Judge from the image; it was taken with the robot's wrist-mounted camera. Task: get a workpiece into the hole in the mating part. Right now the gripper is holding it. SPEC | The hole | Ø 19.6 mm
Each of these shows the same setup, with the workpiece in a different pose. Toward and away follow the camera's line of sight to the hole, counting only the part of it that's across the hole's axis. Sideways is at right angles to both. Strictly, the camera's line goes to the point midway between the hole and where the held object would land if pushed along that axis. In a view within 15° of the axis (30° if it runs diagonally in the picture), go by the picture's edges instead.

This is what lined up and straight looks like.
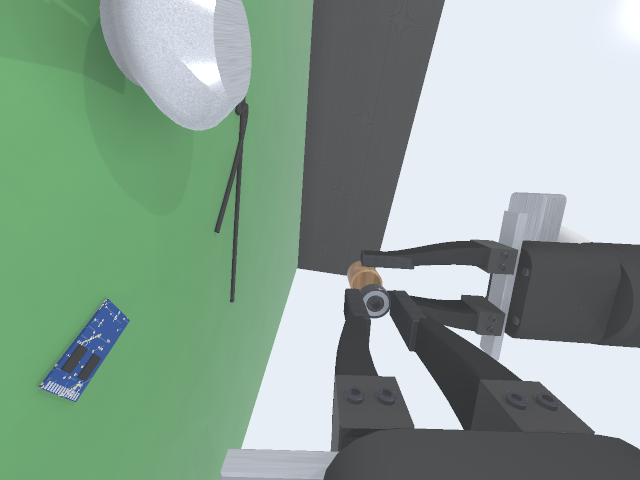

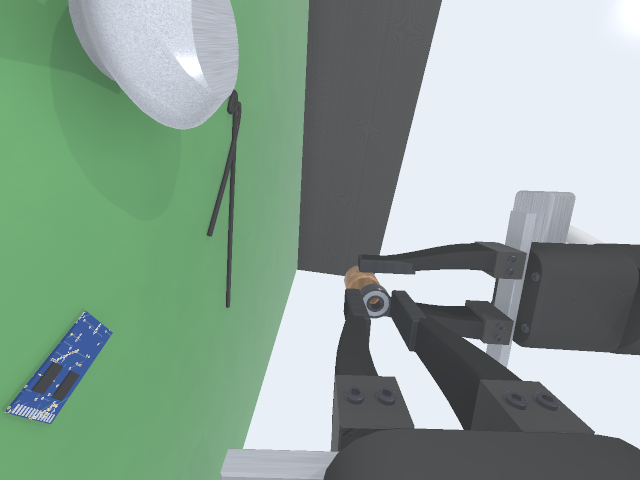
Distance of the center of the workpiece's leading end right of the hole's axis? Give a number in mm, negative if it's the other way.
+3
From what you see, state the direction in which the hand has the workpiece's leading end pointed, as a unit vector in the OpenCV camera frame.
[-0.01, -0.21, 0.98]

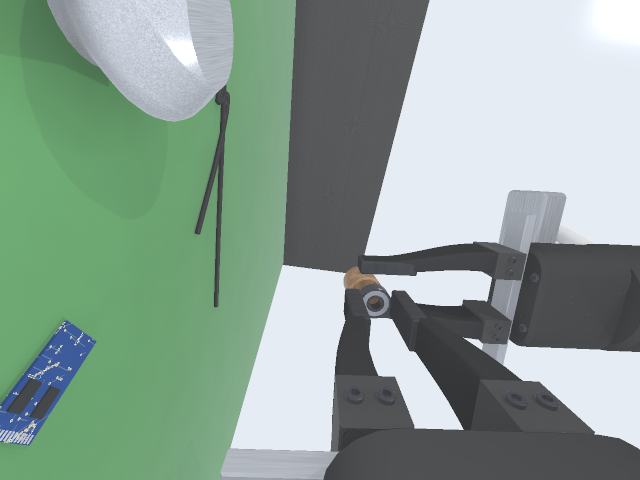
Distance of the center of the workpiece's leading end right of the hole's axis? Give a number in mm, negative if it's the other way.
+2
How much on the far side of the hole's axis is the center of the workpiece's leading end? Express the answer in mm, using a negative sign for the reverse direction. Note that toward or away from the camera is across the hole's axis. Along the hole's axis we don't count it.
+2
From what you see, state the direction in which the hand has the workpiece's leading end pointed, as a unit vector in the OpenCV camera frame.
[-0.01, -0.21, 0.98]

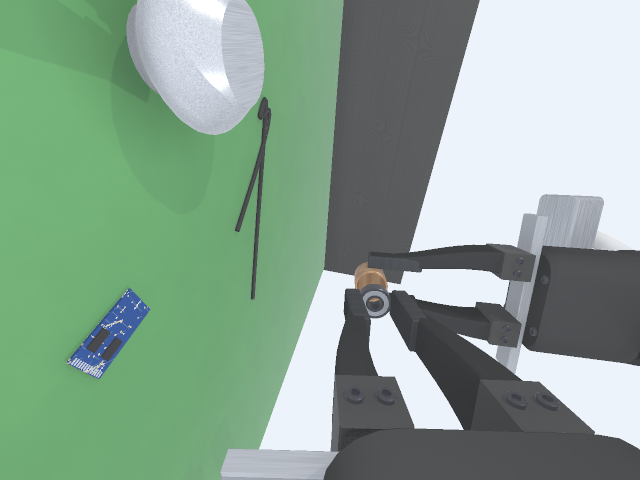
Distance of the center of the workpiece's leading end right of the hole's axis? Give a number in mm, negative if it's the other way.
0
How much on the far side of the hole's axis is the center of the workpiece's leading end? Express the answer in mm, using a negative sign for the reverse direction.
0
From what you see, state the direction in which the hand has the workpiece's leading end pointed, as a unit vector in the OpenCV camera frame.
[0.11, -0.20, 0.97]

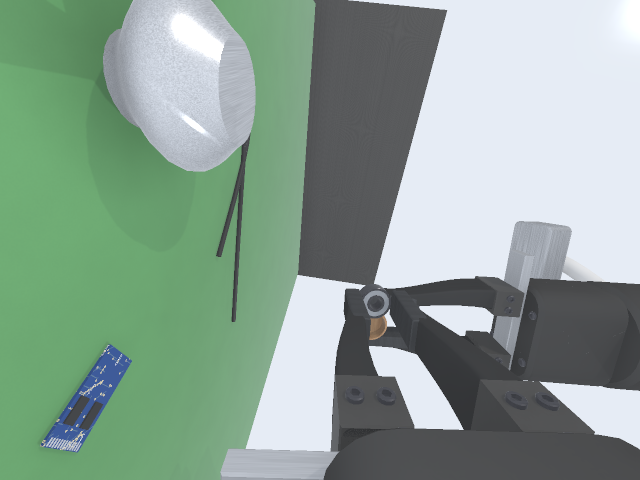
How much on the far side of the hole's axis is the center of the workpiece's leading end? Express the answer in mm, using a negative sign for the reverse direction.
-26
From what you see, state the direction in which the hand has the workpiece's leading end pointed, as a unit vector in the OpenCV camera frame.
[-0.11, -0.17, 0.98]

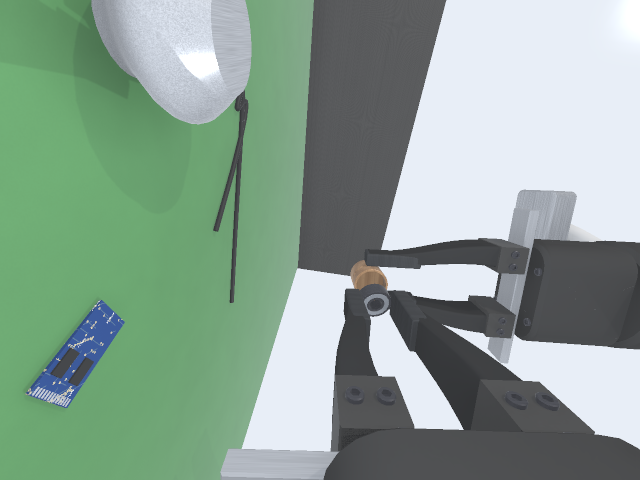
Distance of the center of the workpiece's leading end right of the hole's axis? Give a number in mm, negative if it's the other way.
-2
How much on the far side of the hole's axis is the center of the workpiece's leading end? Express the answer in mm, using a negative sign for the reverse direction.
0
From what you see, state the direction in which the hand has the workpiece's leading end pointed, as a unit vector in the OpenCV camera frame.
[-0.08, -0.46, 0.89]

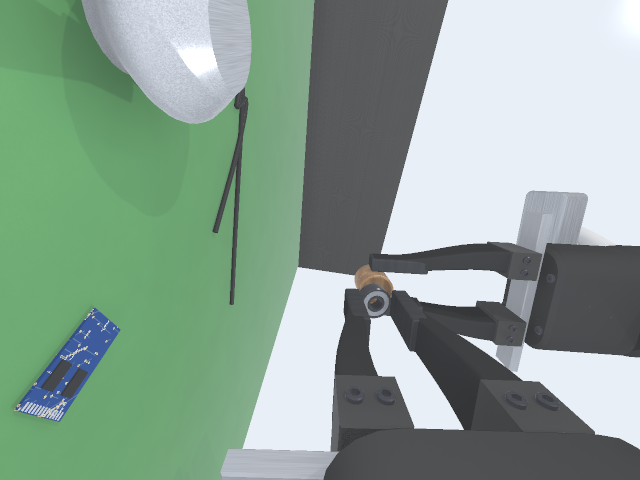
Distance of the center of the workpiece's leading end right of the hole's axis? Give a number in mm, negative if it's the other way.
-4
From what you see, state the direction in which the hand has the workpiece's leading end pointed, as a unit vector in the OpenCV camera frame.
[-0.15, -0.24, 0.96]

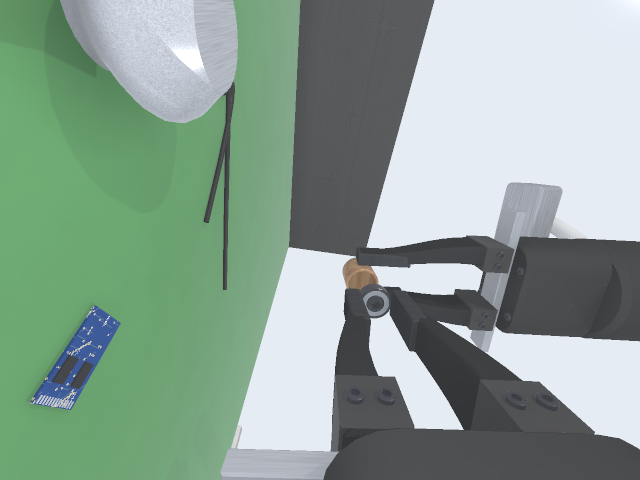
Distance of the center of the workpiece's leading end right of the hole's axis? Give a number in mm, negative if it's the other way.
+2
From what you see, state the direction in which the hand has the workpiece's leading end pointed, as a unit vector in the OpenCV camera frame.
[-0.01, -0.21, 0.98]
